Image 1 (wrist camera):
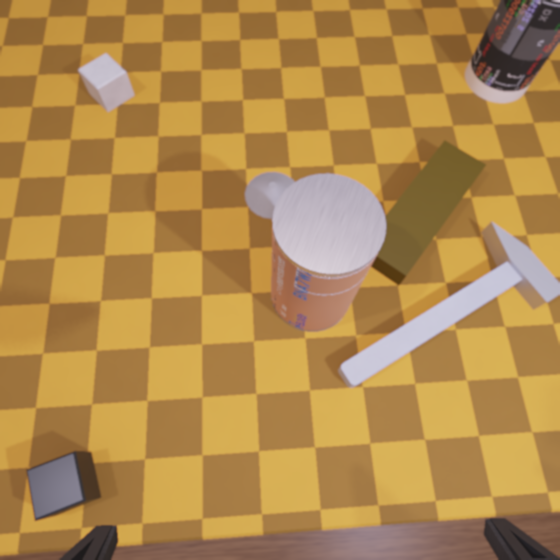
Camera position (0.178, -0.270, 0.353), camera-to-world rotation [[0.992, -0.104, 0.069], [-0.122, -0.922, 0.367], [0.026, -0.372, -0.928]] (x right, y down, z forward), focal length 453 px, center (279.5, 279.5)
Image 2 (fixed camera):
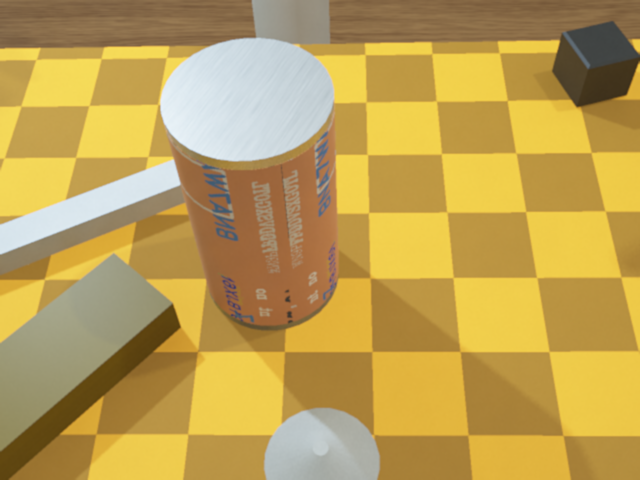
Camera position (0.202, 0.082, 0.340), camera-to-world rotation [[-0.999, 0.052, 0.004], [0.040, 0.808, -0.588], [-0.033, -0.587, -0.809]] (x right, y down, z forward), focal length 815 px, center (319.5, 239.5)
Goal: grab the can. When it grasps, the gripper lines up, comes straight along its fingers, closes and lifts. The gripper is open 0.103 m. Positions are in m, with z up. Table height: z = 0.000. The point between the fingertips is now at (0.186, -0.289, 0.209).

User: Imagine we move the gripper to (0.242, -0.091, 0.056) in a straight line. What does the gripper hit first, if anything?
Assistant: The can
